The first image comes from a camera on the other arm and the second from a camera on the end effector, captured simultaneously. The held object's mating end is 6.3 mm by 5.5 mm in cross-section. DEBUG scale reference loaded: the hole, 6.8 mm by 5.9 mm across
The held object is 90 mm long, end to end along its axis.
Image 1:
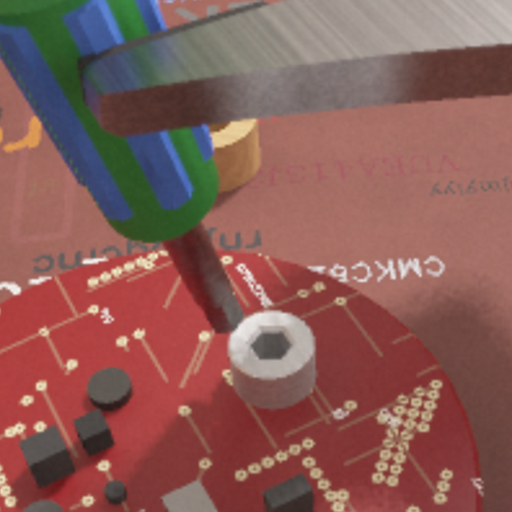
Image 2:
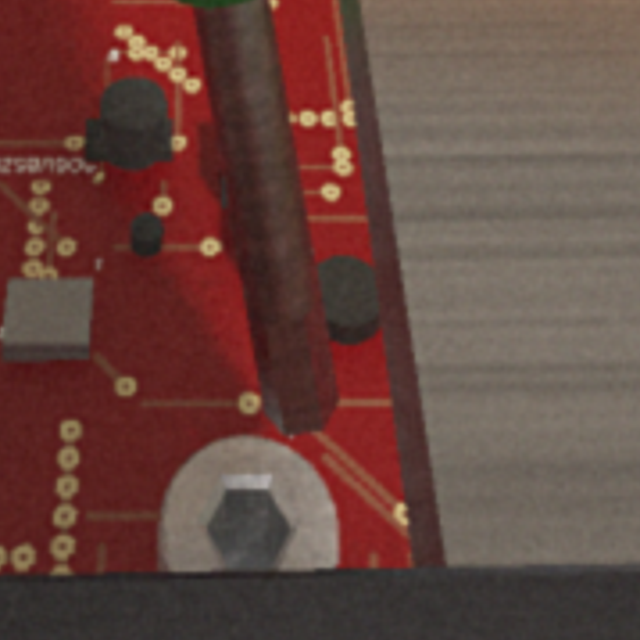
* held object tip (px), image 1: [226, 318]
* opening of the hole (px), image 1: [270, 342]
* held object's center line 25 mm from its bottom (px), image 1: [188, 244]
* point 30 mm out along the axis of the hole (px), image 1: [257, 209]
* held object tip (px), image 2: [302, 411]
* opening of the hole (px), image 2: [248, 521]
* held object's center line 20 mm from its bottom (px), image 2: [261, 177]
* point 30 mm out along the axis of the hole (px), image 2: [258, 223]
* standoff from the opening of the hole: 5 mm
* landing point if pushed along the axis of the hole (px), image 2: [300, 453]
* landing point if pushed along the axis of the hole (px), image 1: [229, 337]
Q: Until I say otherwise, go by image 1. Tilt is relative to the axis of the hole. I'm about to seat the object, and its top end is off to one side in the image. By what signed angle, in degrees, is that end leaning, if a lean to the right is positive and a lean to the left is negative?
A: -8.6°
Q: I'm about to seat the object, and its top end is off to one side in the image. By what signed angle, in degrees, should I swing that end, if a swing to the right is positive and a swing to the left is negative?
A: 8.6°
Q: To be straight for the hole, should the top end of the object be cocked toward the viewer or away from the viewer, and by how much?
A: Away from the viewer, 14.5°
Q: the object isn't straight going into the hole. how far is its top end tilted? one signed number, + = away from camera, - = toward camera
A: -14.5°
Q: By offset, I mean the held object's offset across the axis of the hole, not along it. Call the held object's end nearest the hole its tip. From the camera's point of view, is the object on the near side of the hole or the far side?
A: The far side.
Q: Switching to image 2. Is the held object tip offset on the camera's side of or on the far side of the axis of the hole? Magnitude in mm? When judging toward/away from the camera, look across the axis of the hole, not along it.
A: 6 mm to the far side
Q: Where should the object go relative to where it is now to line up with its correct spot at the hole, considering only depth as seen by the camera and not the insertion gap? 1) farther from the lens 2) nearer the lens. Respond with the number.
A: 2
